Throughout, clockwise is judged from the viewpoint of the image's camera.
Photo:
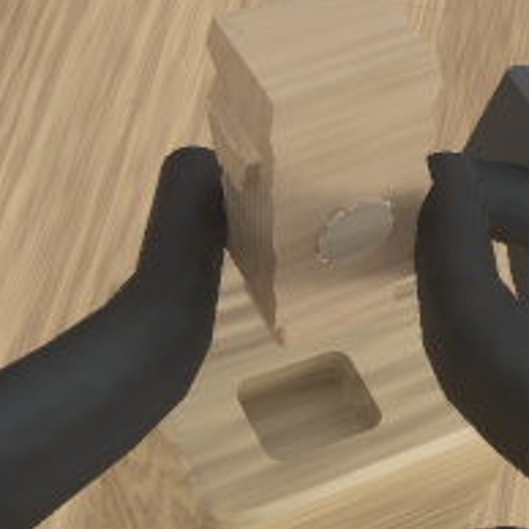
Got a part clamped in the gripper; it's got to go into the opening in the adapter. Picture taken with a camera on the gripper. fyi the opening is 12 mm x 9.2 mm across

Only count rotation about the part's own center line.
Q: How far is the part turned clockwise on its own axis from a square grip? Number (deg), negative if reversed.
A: -27

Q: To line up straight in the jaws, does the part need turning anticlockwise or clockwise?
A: Clockwise
